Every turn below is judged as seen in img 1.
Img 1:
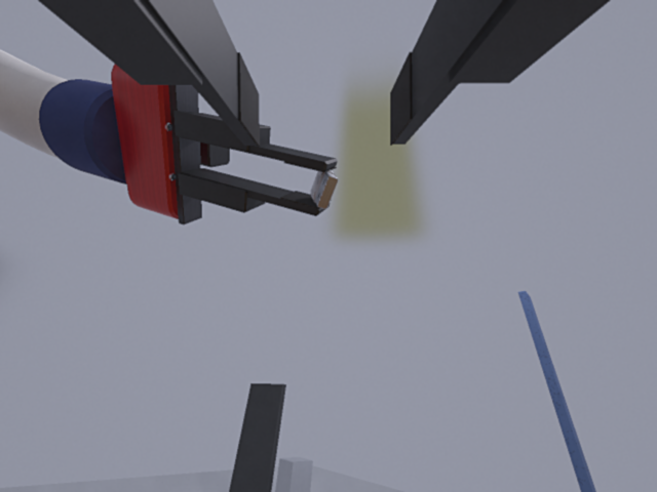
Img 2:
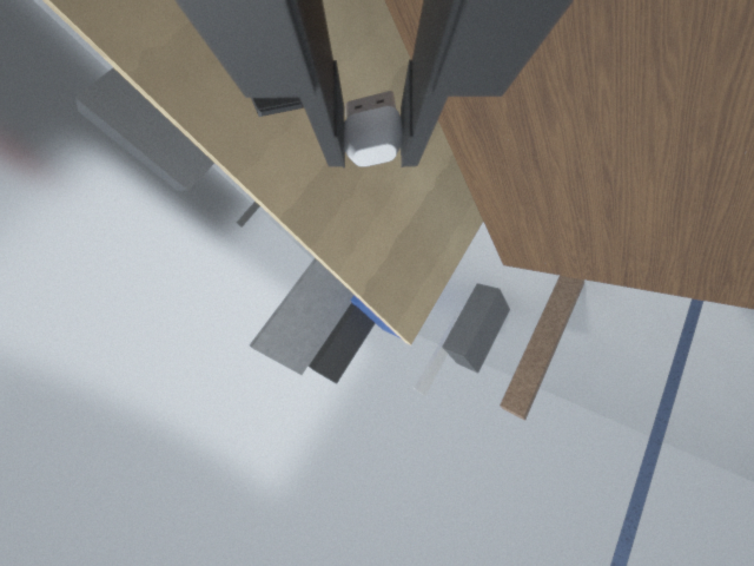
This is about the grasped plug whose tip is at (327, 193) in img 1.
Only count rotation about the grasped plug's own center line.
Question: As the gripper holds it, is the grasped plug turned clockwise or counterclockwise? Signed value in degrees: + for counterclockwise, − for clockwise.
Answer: -12.9

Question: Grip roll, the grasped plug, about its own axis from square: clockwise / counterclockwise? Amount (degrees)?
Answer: clockwise, 12.9°
